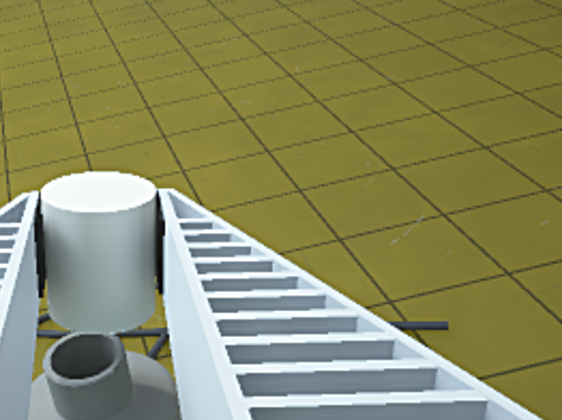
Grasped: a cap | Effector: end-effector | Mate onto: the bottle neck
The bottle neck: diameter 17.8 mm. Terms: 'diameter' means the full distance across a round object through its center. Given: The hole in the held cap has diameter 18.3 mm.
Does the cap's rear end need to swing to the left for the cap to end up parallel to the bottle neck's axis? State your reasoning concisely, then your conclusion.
Lower end at [101, 307]
20 mm back along its center line: [99, 216]
If it were straight, that would be at [82, 224]
The difference has a component of 18.2 px to the right
At about 5.24 px/mm, that's 18.2 / 5.24 = 3.5 mm
Its rear end leans asin(3.5 / 20) = 10° that way, so its lower end points to the left
Answer: yes
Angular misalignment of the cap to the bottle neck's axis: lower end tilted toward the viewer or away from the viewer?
toward
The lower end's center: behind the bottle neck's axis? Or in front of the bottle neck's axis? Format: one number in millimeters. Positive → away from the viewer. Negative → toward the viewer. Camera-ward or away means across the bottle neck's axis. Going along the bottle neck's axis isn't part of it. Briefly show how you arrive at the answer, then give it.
Lower end at [101, 307], bottle neck at [83, 355]
Gap along the axis ≈ 11.9 mm
Pushed straight on, it lands at [111, 351]
Its miss has a component of 3.4 px toward the viewer
Scale that way ≈ 3.05 px/mm
Offset = 3.4 / 3.05 = 1.1 mm
Answer: -1.1
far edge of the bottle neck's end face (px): [78, 330]
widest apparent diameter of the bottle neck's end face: 84 px
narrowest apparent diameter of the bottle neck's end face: 54 px
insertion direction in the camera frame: [0.17, 0.83, 0.53]
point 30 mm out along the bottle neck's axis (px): [53, 237]
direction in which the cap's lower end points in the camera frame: [0.02, 0.91, 0.41]
